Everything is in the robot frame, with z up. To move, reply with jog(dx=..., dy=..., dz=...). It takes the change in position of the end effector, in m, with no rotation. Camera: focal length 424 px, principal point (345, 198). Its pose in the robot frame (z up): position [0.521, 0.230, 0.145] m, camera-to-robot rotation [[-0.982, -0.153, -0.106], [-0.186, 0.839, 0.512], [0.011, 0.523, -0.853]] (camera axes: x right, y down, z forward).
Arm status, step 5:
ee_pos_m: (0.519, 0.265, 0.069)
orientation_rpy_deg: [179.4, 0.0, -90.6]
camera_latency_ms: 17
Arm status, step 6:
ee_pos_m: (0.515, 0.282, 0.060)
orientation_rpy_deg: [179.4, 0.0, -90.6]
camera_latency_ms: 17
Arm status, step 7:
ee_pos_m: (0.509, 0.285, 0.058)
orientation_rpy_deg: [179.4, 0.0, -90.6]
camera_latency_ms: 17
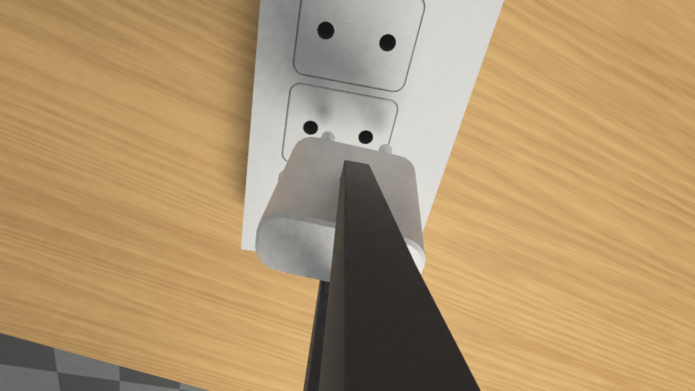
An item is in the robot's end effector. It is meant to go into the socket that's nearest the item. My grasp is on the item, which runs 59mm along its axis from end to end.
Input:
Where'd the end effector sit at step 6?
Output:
(0.515, 0.282, 0.060)
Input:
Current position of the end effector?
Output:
(0.509, 0.285, 0.058)
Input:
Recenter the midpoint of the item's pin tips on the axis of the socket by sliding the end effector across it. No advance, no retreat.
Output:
jog(dx=0.006, dy=0.001, dz=0.000)
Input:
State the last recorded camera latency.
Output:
17 ms
